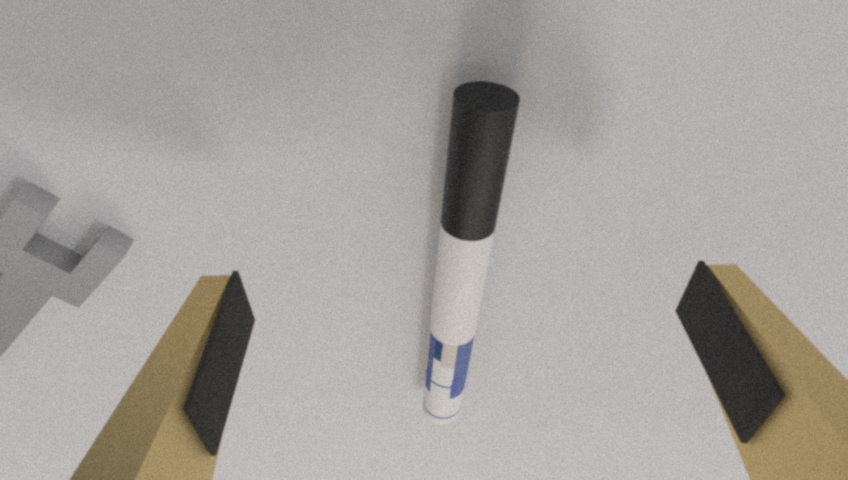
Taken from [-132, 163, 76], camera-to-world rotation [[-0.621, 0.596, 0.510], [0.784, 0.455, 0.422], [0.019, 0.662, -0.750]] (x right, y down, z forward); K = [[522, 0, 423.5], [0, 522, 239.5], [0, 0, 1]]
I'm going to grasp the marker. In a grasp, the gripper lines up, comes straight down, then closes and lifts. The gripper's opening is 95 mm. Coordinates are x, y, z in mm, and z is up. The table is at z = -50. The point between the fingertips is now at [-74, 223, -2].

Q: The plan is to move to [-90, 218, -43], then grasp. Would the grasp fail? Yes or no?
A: No

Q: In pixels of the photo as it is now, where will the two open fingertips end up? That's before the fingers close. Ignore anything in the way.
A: [294, 133] and [664, 125]

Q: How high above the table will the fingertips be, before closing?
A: 7 mm

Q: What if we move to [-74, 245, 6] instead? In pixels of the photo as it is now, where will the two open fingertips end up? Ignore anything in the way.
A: [330, 360] and [754, 350]

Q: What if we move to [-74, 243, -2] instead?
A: [327, 331] and [734, 322]

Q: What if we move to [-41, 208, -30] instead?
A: [168, 261] and [511, 254]

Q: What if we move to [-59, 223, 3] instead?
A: [212, 346] and [634, 337]
